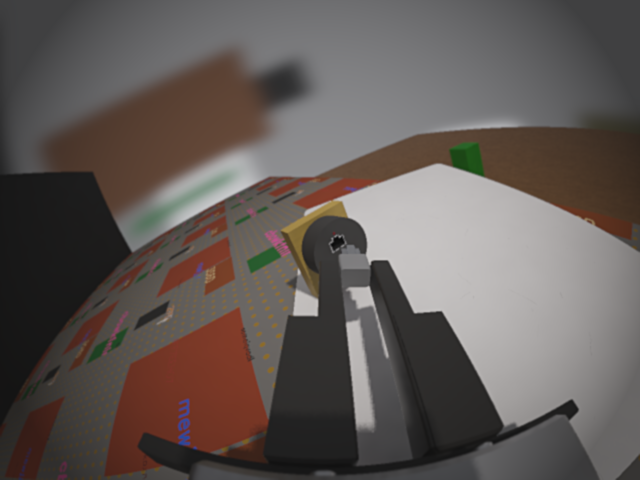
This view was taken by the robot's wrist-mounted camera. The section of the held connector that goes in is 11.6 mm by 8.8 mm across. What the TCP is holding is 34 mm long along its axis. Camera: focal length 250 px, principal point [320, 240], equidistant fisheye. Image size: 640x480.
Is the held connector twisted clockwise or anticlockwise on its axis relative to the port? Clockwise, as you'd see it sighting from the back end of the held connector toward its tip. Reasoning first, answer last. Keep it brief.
Across its tip, its midline runs from [341, 252] to [358, 252]
Matched to the port, that would run from [341, 255] to [358, 249]
So it's rolled about 22° clockwise
So: clockwise
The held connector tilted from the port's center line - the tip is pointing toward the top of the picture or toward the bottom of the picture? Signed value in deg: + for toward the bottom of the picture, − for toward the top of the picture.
-21
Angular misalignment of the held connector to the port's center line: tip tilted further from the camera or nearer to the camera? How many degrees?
26 degrees further
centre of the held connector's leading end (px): [349, 252]
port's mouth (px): [337, 243]
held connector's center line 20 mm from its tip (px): [352, 266]
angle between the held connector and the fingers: 0 degrees
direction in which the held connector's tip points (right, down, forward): [0.02, -0.37, 0.93]
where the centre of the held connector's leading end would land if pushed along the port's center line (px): [334, 247]
